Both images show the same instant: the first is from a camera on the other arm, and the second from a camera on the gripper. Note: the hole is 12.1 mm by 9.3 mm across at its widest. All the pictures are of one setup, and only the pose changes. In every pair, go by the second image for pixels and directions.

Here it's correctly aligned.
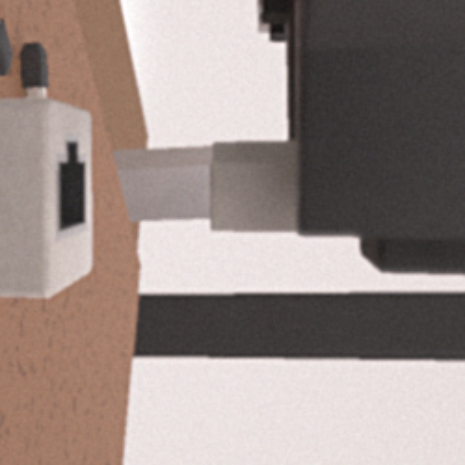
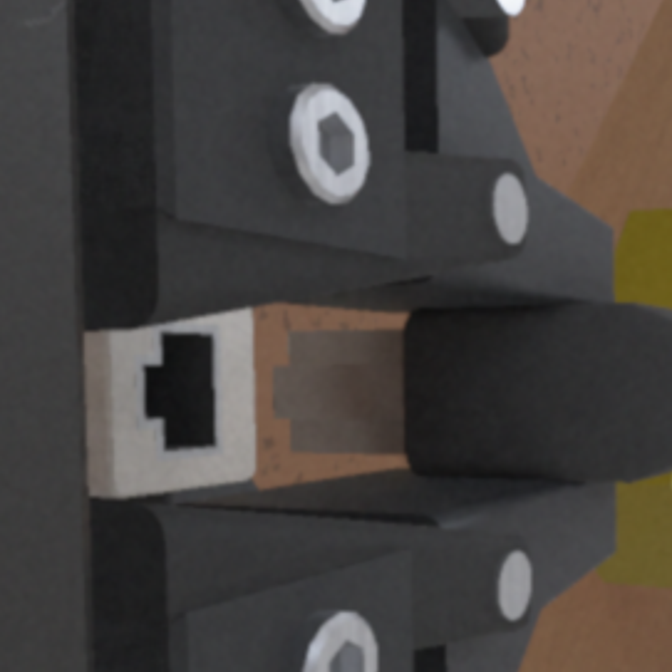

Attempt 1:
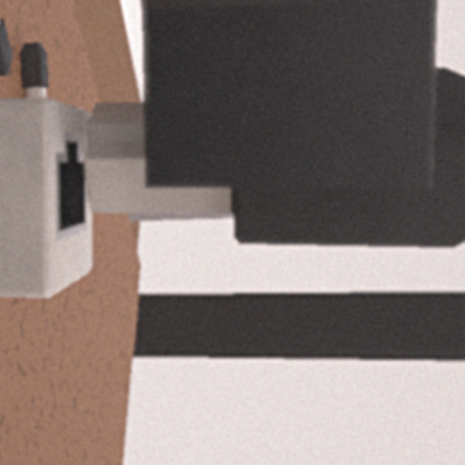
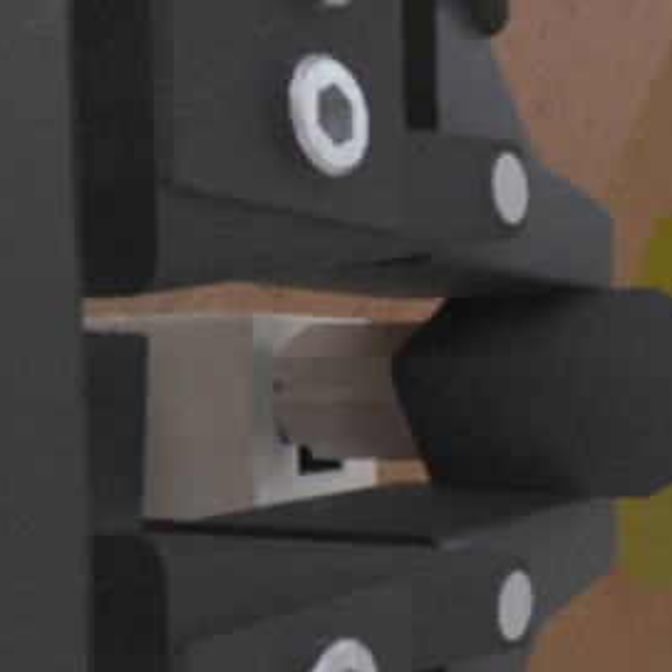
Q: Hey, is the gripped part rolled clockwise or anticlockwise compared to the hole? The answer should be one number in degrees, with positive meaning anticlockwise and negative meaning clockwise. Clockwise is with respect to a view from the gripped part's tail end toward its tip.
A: 31

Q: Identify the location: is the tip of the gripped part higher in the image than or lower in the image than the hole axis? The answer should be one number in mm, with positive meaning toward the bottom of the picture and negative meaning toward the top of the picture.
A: -2.4

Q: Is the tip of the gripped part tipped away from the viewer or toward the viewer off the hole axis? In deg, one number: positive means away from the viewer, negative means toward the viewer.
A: 0

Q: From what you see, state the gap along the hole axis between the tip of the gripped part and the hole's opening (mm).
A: 2.1 mm
